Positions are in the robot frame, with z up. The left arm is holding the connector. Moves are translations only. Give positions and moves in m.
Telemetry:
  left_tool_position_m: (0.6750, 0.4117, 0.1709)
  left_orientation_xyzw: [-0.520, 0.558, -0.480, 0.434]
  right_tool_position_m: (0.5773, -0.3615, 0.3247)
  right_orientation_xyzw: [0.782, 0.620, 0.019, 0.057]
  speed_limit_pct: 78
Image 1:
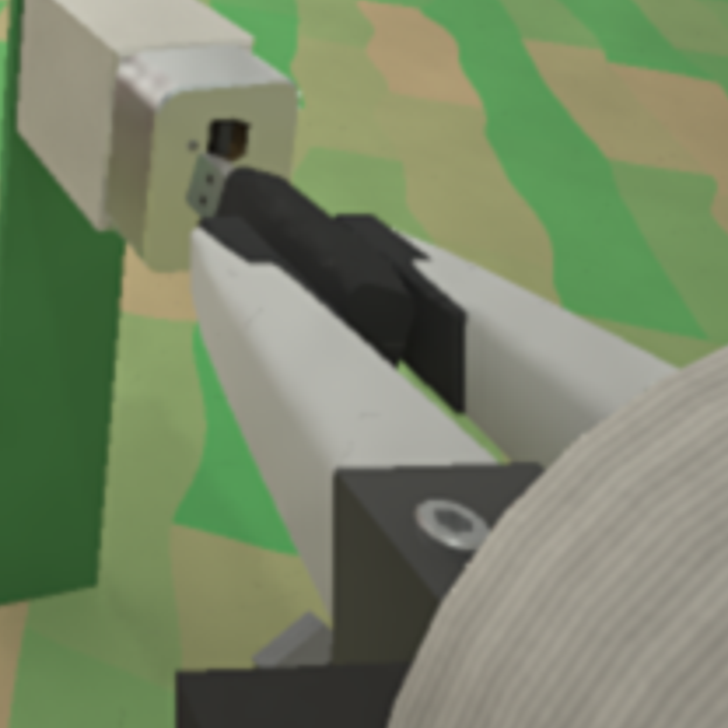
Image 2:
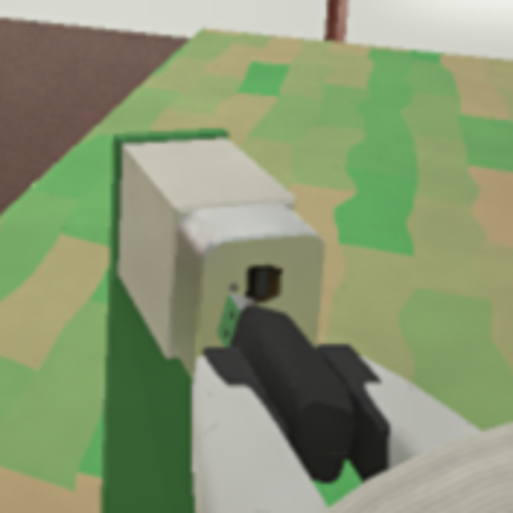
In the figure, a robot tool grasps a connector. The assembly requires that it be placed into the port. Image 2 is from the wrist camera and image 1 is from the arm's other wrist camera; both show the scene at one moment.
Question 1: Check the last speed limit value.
78%
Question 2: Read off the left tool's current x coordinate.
0.6750
